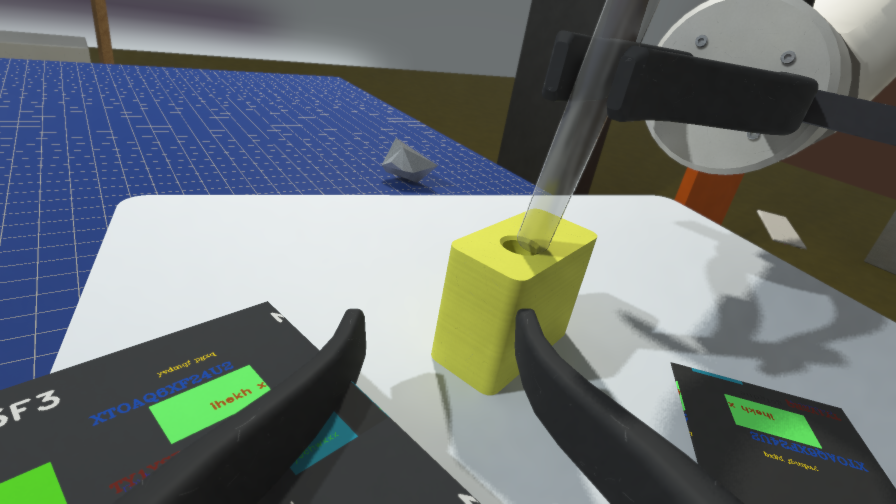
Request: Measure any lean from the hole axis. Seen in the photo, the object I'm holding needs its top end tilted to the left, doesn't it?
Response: Yes
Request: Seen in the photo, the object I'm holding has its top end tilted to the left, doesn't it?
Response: No
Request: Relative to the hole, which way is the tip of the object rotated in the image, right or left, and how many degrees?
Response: Left, 5 degrees
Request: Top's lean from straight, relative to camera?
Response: 17° toward the camera.
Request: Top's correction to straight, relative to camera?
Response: 17° away from the camera.
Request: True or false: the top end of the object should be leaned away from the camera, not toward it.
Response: True
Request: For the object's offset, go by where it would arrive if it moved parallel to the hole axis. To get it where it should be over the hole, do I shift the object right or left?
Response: left
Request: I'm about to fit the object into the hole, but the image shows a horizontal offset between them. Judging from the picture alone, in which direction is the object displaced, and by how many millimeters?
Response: Right, 3.6 mm.
